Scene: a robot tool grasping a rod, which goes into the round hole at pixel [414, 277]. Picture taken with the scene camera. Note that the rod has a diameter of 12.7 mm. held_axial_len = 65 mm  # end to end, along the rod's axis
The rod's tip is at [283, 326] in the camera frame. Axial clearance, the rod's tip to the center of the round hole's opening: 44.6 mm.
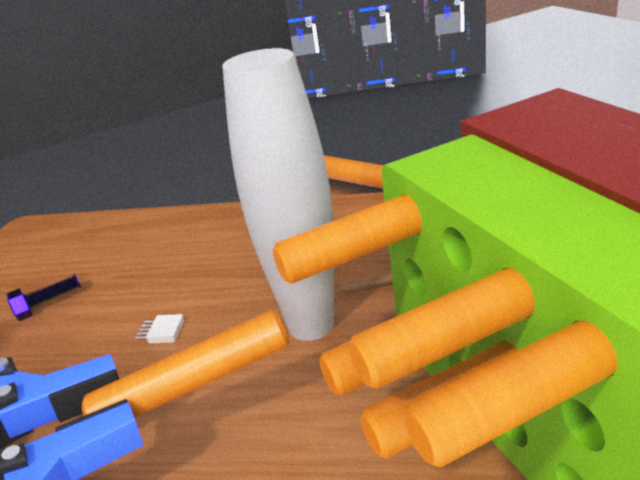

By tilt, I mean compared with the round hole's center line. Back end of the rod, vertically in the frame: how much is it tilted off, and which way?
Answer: 2°, down
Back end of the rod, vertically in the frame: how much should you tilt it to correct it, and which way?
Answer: 2°, up
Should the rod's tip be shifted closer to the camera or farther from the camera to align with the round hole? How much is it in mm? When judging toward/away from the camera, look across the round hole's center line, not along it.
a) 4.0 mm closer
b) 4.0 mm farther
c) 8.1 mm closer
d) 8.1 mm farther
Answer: c
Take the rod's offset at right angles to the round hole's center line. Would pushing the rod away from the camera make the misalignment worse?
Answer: Yes
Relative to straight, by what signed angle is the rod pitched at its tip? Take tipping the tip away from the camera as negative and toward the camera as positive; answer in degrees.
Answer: +12°
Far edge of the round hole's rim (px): [407, 280]
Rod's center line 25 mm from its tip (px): [210, 359]
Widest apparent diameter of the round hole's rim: 40 px
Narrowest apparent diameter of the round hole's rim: 16 px
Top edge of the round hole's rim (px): [406, 259]
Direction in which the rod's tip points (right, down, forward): [0.91, -0.41, 0.09]
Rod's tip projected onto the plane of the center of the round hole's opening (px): [403, 276]
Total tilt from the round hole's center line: 13°
